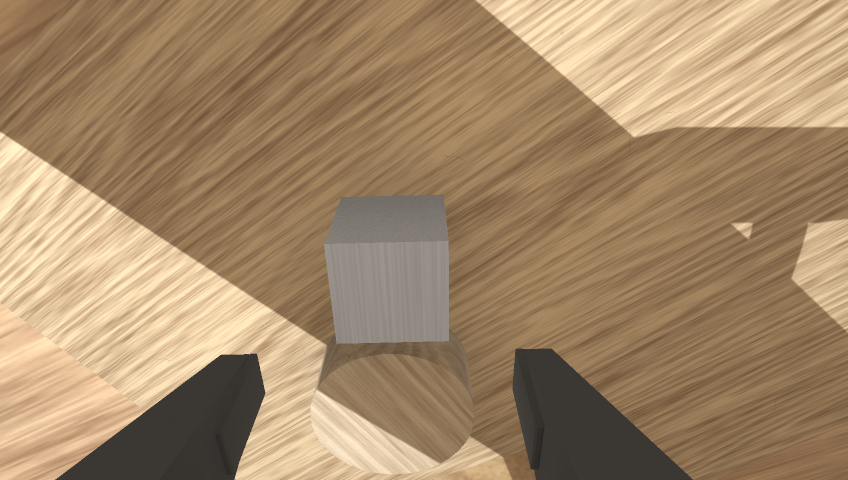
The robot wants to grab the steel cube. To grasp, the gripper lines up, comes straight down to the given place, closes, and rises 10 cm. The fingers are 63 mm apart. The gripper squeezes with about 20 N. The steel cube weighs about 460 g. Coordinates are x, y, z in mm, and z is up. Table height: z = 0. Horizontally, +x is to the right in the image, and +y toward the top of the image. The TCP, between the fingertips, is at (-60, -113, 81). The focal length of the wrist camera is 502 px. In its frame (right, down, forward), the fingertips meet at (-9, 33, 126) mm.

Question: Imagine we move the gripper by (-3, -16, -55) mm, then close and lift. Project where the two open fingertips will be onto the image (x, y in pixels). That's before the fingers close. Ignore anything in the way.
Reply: (303, 301) and (477, 298)

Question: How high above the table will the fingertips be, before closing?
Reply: 25 mm

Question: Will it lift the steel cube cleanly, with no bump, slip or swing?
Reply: Yes.

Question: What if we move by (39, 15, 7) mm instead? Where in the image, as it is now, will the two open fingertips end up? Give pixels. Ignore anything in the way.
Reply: (416, 343) and (696, 337)

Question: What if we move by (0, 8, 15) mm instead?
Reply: (236, 394) and (528, 389)

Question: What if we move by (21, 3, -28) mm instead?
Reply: (356, 300) and (568, 296)

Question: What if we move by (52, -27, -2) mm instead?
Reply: (465, 442) and (690, 438)
